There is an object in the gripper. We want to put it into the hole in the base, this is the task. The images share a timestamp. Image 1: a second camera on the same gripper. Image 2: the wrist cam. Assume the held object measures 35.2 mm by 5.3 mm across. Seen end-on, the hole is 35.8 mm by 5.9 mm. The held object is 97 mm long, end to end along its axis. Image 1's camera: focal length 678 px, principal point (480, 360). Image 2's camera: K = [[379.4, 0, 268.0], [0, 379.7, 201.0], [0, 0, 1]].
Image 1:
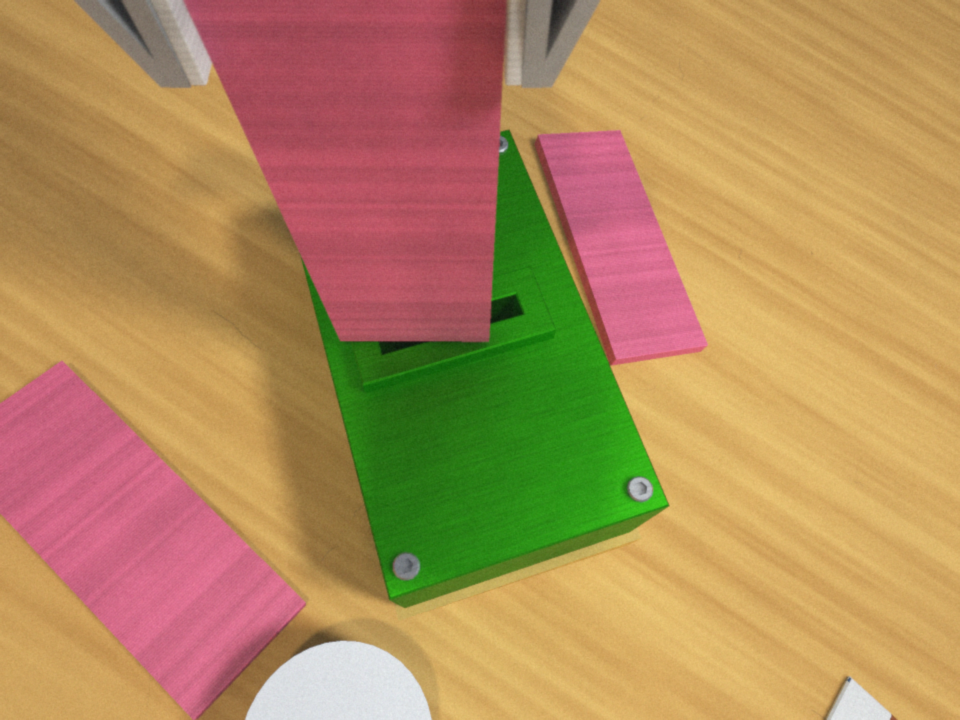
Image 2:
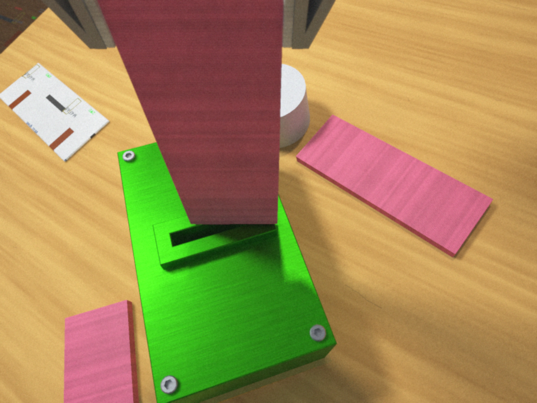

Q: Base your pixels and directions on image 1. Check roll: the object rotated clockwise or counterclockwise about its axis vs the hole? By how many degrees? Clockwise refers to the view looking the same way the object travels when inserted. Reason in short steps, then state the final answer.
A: Across its leading end, its midline runs from (341, 330) to (488, 331)
Matched to the hole, that would run from (343, 351) to (485, 310)
So it's rolled about 18° clockwise
Final answer: Clockwise, 18°
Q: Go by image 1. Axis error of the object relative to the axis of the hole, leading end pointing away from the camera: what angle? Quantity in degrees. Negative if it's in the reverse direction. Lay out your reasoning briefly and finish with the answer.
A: Leading end at (415, 331)
50 mm back along its center line: (391, 211)
If it were straight, that would be at (394, 207)
The difference has a component of 2.9 px towards the camera
At about 4.91 px/mm, that's 2.9 / 4.91 = 0.6 mm
Its rear end leans asin(0.6 / 50) = 1° that way, so its leading end points away from the camera
Final answer: 1
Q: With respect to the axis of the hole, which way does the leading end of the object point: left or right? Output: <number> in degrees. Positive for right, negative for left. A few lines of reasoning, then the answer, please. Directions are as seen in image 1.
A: Leading end at (415, 331)
50 mm back along its center line: (391, 211)
If it were straight, that would be at (394, 207)
The difference has a component of 3.5 px left
At about 5.89 px/mm, that's 3.5 / 5.89 = 0.6 mm
Its rear end leans asin(0.6 / 50) = 1° that way, so its leading end points right
Final answer: 1
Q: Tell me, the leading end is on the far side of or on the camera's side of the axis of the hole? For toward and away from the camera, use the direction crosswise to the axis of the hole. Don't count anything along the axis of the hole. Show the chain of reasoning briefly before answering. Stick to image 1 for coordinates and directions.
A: Image 1: leading end at (415, 331), hole at (450, 322)
Image 2: leading end at (234, 218), hole at (214, 227)
Let g be the gap along the axis, d the offset away from image 1's camera, and s the offset to the right in image 1
s ≈ -8.6 mm
In image 1 it looks -1.5 mm out along the axis: 0.43 g + 0.9 d + 0.05 s = -1.5
In image 2 it looks 0.8 mm out along the axis: 0.45 g - 0.87 d + 0.21 s = 0.8
Solving: g = 1.8 mm, d = -2.1 mm
Final answer: Camera's side
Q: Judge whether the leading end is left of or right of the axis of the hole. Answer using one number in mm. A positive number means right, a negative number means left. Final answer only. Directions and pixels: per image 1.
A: -8.6
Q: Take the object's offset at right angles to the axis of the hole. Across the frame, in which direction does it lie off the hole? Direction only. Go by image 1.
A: left
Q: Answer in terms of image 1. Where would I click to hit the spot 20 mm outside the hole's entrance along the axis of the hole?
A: (448, 282)
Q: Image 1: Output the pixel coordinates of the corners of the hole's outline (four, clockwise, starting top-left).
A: (375, 332), (515, 293), (523, 313), (381, 353)
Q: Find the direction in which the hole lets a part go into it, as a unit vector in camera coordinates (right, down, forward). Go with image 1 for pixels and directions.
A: [-0.02, 0.38, 0.92]
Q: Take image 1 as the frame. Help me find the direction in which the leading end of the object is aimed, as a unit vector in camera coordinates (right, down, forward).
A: [-0.01, 0.37, 0.93]
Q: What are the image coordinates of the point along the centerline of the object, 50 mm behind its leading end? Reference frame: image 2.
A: (219, 140)
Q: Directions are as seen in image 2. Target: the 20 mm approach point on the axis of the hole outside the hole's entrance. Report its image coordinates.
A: (206, 203)
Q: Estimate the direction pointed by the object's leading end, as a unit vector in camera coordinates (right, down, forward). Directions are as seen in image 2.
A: [0.01, 0.50, 0.87]
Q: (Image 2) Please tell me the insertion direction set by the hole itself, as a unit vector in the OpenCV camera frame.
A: [0.02, 0.49, 0.87]
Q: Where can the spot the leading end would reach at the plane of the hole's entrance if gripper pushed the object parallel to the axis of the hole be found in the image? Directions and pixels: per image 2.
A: (234, 220)
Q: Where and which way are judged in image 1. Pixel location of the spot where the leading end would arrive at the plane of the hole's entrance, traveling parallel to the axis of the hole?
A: (415, 334)
